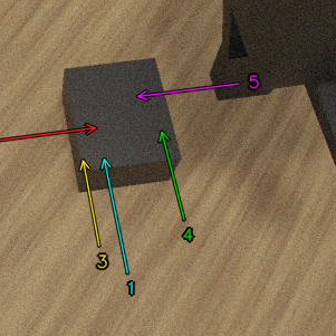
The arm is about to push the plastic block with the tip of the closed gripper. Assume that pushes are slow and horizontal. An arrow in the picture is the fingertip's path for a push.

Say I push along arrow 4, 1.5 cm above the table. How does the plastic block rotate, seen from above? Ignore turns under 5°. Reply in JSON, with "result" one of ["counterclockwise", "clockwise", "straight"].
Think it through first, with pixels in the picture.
The push goes from (184, 219) to (161, 132).
In the picture, it goes mostly up.
The center of mass is at (117, 125).
The push's line passes right of the center of mass.
Pushing up, right of the center of mass, turns it counterclockwise.
Answer: {"result": "counterclockwise"}
